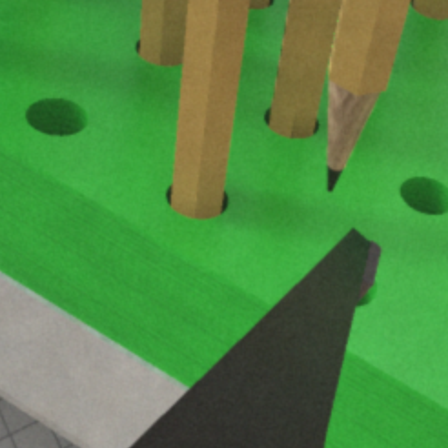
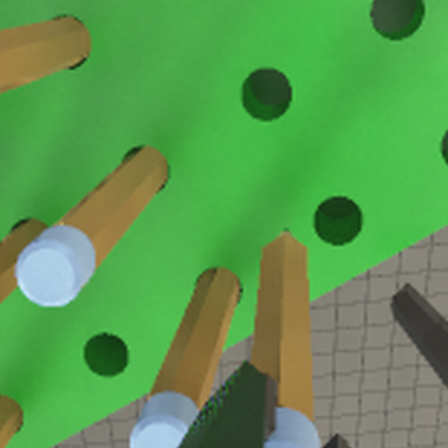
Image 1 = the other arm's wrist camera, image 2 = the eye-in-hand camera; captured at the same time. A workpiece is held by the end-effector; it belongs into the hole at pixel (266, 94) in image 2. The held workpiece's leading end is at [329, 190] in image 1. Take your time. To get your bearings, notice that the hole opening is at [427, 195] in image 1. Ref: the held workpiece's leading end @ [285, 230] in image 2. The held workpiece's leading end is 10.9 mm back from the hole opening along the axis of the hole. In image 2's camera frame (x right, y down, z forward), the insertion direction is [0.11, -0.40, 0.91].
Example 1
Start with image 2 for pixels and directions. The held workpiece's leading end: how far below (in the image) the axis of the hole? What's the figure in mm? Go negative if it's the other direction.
25.1

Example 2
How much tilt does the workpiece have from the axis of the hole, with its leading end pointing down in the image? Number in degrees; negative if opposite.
-2

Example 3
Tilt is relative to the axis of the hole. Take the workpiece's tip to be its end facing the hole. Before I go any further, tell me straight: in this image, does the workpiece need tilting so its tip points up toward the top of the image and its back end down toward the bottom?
No

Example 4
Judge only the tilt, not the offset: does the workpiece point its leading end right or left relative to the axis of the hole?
left

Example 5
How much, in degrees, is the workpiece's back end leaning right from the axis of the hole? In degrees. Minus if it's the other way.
2

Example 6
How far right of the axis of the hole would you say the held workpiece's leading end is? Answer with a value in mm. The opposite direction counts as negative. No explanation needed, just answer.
5.0
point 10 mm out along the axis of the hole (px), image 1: [442, 152]
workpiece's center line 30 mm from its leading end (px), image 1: [368, 27]
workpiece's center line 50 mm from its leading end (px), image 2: [283, 304]
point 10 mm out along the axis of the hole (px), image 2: [263, 99]
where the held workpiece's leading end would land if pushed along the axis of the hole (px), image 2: [287, 220]
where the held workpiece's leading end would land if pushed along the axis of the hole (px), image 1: [317, 239]
